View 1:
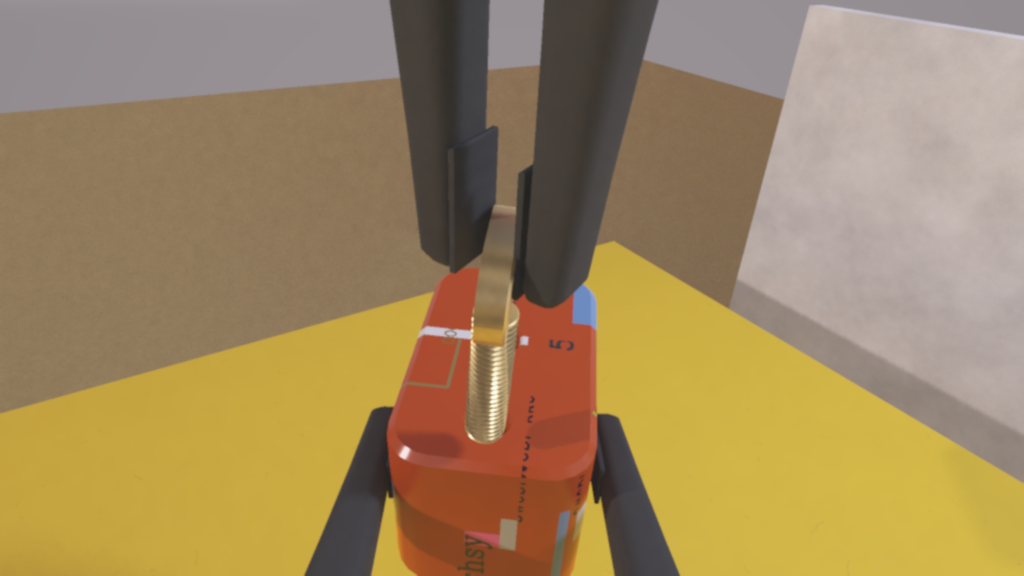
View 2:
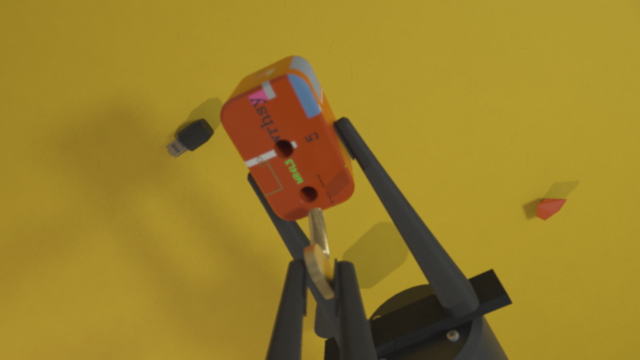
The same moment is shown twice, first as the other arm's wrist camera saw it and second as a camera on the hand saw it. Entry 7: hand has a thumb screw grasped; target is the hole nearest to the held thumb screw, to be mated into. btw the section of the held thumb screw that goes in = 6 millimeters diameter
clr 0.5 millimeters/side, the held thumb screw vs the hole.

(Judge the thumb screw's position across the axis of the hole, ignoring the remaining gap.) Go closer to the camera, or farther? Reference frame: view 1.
Farther.
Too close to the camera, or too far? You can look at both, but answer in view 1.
Too close.
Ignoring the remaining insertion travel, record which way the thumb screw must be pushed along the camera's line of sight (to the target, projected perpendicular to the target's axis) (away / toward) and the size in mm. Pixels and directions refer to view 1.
Away, 6.0 mm
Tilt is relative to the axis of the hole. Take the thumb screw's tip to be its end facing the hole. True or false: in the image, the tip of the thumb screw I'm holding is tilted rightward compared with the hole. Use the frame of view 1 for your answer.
False
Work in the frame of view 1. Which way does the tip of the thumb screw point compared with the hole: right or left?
Left
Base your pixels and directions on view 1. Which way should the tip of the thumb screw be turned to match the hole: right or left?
Right
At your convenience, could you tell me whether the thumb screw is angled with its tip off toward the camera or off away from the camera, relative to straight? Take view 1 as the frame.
Away
